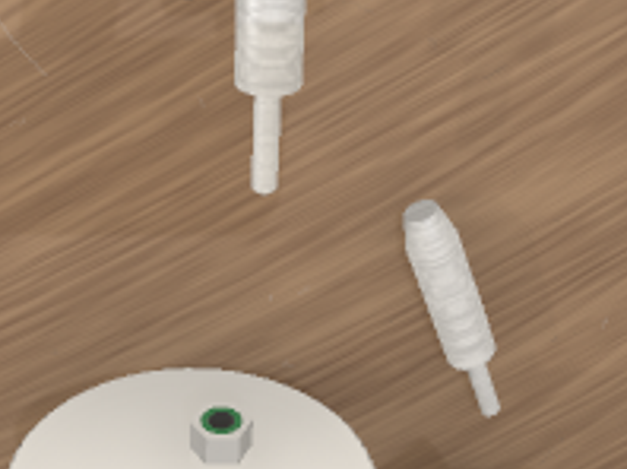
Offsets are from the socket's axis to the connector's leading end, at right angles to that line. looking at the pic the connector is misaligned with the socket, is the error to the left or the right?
to the right
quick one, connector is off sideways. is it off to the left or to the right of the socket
to the right
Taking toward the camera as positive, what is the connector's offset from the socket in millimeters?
-5 mm
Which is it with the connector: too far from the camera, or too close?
Too far from the camera, 5 mm.
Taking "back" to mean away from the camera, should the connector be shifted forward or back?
forward
